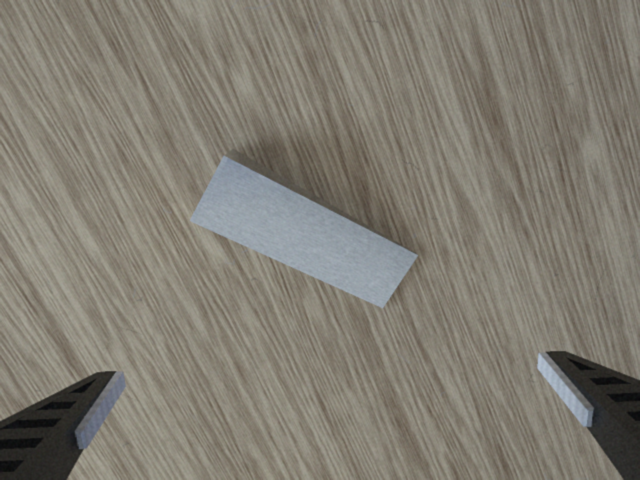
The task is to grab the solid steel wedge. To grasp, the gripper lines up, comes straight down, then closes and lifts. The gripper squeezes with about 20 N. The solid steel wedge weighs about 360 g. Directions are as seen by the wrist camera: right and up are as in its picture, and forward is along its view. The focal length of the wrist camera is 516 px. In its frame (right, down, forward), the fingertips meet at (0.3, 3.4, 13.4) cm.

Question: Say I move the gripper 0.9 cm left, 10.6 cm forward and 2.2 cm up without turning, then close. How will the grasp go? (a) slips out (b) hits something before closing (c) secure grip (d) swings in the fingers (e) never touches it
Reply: a

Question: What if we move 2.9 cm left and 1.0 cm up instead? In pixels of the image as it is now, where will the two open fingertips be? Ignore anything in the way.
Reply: (12, 338) and (423, 320)

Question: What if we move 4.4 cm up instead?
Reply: (125, 207) and (537, 188)

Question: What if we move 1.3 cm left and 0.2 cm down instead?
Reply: (76, 385) and (487, 366)

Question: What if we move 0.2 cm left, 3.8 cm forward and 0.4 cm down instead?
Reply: (163, 359) and (484, 345)

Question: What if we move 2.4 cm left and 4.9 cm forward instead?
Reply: (109, 341) and (410, 327)

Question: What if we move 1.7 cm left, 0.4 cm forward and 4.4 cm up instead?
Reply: (65, 209) and (467, 191)

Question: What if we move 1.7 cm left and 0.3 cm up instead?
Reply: (58, 365) and (469, 346)

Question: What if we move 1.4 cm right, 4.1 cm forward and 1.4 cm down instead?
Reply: (212, 386) and (528, 372)
